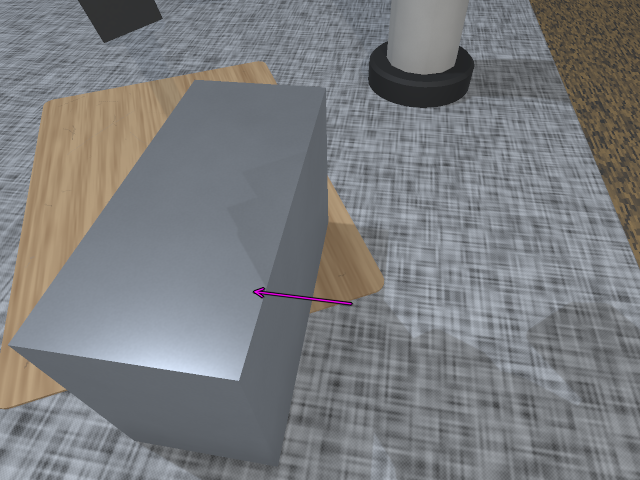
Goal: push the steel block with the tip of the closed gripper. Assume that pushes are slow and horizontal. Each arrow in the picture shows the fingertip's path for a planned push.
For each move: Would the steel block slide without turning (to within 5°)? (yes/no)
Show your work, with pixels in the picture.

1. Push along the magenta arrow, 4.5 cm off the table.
Center of mass: (233, 258)
Path: (351, 303) to (254, 291)
Looking along the push, its line passes 1.5 cm left of the center of mass.
Pushing on the left turns it clockwise.
Answer: no
